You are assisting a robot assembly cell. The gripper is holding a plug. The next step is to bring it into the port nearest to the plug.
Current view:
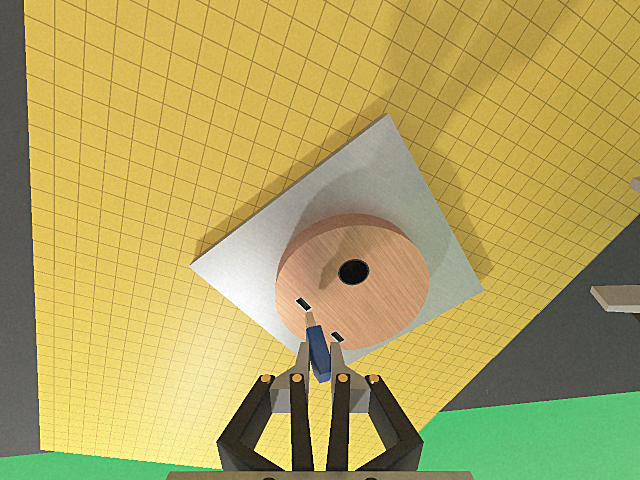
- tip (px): [308, 316]
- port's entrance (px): [303, 304]
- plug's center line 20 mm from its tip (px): [316, 345]
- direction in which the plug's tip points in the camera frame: [-0.27, -0.64, 0.72]
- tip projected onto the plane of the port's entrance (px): [307, 303]
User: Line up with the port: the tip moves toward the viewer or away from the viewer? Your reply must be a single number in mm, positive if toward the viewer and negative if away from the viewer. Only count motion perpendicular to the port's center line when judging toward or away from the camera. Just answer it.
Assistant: -0.4
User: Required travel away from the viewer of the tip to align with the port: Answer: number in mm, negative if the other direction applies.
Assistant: 0.4
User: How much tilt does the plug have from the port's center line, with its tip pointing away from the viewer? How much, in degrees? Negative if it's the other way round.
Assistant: -14
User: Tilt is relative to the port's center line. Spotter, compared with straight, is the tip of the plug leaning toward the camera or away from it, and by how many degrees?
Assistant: Toward the camera, 14°
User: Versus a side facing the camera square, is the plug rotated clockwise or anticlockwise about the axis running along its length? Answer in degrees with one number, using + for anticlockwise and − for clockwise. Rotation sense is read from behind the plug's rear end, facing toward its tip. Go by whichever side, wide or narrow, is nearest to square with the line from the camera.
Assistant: -9
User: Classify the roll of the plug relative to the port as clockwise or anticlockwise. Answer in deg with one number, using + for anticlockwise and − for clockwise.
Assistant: -36
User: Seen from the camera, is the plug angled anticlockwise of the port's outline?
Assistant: No
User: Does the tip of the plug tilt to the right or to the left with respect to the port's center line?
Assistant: left
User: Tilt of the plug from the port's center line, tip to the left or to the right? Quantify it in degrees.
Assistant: 11 deg left
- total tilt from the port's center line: 18 deg
